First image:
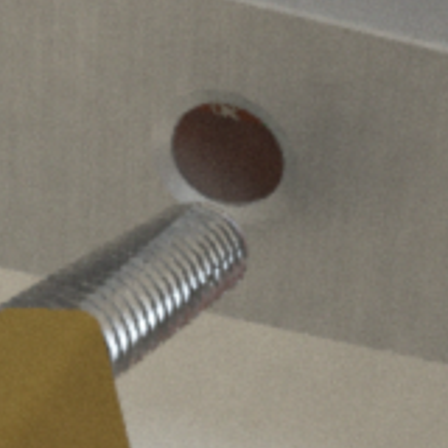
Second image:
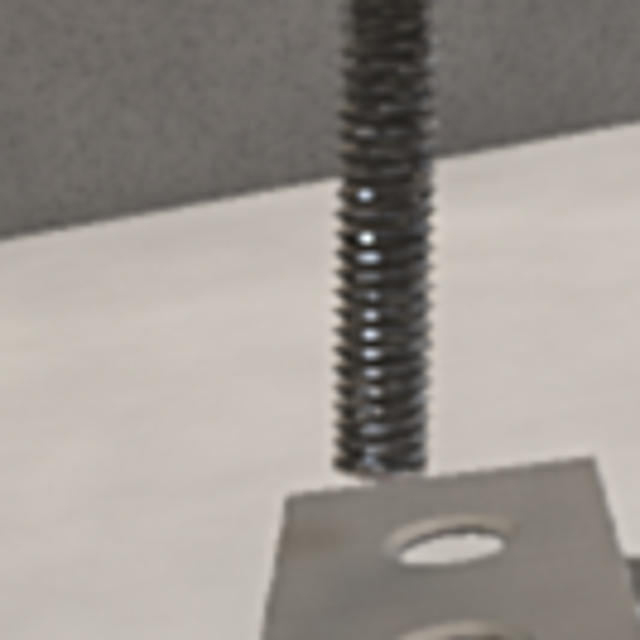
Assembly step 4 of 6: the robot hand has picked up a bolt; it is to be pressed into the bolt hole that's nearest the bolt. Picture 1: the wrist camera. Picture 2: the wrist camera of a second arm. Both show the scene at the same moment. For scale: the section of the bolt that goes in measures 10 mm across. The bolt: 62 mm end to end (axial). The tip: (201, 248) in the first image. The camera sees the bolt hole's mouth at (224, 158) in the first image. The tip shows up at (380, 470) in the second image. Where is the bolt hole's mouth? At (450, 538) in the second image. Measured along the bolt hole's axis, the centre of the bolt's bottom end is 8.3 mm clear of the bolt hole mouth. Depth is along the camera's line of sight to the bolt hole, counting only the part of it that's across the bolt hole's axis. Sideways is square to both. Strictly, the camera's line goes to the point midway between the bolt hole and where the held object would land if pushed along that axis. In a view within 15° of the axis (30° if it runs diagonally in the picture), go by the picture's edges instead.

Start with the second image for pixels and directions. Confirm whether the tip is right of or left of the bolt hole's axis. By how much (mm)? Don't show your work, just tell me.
6 mm left

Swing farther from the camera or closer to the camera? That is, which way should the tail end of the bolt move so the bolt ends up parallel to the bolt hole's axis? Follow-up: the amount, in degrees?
1° closer

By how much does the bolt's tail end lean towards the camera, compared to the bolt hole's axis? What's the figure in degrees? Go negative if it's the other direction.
-1

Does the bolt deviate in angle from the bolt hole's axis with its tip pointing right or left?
left

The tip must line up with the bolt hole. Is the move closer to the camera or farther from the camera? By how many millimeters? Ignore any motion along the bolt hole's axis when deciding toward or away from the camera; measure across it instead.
1 mm farther
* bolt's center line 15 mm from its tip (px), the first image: (135, 292)
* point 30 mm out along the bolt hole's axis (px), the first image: (97, 293)
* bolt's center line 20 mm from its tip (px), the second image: (384, 269)
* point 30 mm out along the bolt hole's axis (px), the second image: (407, 244)
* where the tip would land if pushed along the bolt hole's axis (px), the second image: (393, 548)
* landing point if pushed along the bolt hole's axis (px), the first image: (230, 214)
